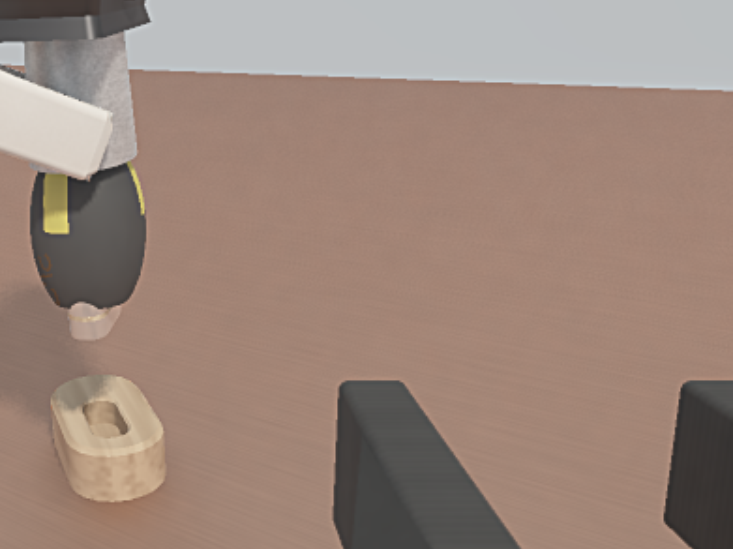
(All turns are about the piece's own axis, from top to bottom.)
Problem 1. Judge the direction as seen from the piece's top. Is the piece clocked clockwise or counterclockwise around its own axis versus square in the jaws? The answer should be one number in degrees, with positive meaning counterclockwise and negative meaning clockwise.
-25.9
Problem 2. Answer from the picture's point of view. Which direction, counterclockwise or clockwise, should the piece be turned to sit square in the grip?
counterclockwise
